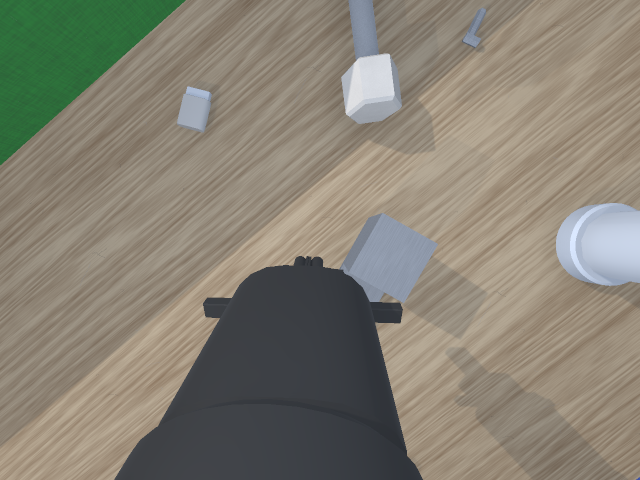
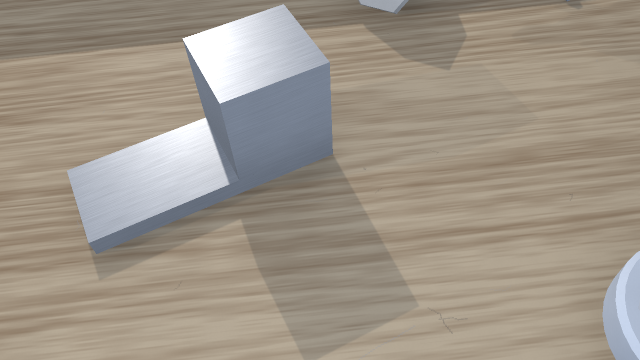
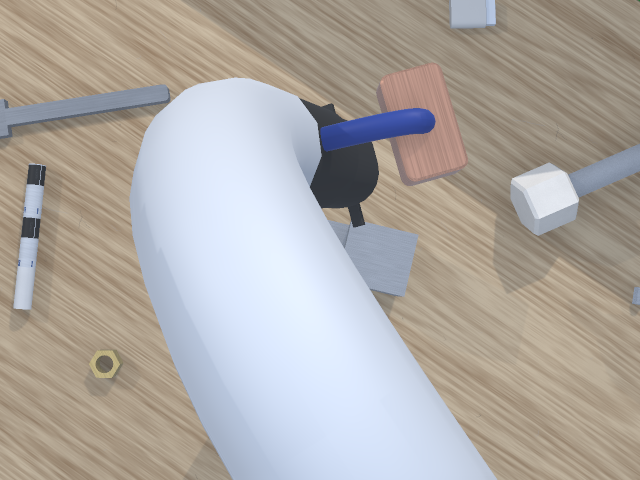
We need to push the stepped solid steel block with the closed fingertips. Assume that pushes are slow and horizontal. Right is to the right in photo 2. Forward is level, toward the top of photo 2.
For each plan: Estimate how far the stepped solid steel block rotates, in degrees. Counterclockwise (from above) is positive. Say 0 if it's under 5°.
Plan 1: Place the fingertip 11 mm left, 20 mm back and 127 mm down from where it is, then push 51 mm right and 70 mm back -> 58
